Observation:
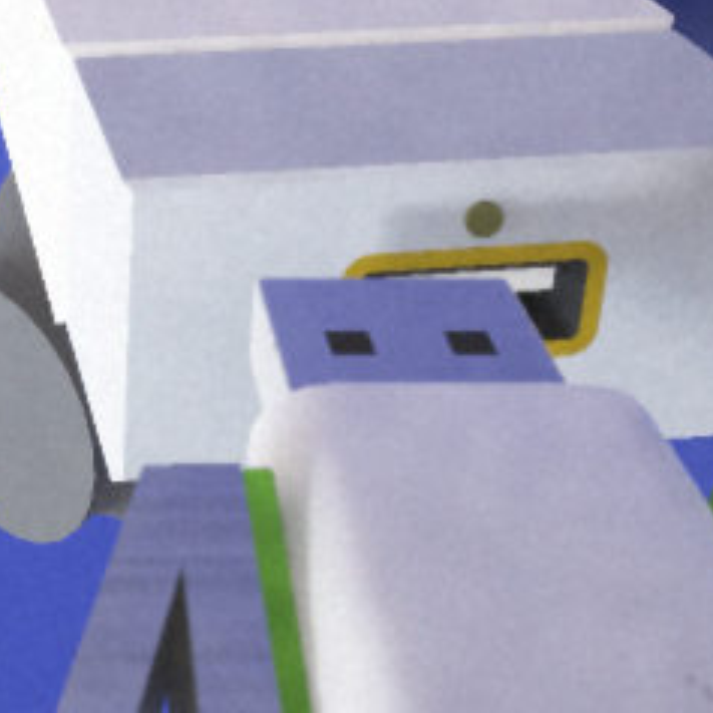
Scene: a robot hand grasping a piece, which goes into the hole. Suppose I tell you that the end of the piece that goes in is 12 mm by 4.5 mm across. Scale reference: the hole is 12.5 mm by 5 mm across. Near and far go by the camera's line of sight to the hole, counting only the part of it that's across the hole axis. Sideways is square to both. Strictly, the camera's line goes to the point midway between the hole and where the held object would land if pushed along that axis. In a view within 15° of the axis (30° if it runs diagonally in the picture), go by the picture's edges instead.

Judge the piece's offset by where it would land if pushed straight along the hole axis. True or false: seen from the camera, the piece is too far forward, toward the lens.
True
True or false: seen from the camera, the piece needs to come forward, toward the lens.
False
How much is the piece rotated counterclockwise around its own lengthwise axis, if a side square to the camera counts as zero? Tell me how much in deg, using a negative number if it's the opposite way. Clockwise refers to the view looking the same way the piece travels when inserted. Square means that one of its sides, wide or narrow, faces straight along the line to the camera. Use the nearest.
-24
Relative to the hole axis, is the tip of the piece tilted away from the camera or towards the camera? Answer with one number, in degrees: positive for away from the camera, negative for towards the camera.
4
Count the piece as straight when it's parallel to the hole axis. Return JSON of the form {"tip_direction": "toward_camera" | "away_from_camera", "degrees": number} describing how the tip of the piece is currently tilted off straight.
{"tip_direction": "away_from_camera", "degrees": 4}
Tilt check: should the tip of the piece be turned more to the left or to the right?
left
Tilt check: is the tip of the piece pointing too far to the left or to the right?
right
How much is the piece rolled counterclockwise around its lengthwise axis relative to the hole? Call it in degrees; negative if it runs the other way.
0
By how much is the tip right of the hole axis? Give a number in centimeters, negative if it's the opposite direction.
-0.42
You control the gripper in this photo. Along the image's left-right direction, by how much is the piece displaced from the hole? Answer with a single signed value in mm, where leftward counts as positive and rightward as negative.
+4.2 mm
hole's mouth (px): (471, 306)
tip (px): (377, 317)
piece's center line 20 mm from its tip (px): (501, 619)
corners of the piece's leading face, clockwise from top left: (253, 276), (508, 276), (498, 357), (248, 357)
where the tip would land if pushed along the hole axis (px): (333, 248)
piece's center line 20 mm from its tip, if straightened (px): (565, 618)
